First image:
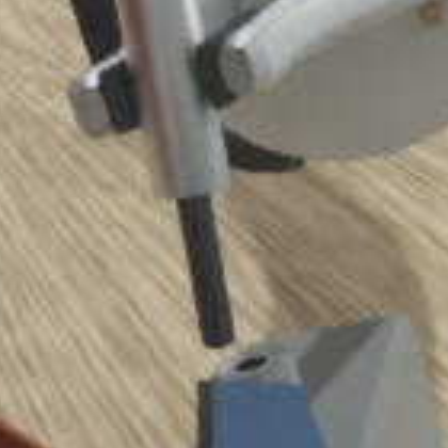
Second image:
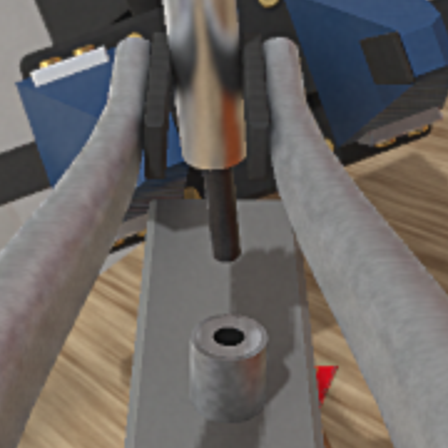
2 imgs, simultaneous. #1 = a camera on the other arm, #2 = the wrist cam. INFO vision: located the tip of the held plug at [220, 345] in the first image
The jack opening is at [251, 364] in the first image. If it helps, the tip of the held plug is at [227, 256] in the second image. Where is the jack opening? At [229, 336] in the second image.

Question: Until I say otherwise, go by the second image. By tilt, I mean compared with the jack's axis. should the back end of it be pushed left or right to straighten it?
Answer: right
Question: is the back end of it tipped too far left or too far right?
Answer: left
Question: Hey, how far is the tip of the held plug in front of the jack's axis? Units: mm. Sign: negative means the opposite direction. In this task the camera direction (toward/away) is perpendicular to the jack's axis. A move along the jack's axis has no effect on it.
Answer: -9.3
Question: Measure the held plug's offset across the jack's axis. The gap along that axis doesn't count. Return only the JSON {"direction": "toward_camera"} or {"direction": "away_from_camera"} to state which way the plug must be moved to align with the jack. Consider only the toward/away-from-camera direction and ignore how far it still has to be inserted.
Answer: {"direction": "toward_camera"}
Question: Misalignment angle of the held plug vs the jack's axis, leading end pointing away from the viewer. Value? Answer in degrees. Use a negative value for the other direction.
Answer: +7
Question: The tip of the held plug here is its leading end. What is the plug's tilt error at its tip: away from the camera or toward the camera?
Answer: The tip is off by 7° away from the camera.
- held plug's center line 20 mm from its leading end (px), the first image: [188, 174]
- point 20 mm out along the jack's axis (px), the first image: [202, 212]
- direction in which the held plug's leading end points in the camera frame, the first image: [0.17, 0.97, 0.15]
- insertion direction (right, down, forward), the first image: [0.29, 0.93, 0.24]
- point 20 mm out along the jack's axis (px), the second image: [230, 205]
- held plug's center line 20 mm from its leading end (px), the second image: [214, 136]
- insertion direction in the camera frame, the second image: [0.00, 0.93, 0.36]
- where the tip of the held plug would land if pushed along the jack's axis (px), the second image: [226, 296]
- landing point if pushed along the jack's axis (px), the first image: [236, 396]
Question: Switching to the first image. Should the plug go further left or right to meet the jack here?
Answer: right
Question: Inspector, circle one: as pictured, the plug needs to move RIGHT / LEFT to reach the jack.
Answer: Right
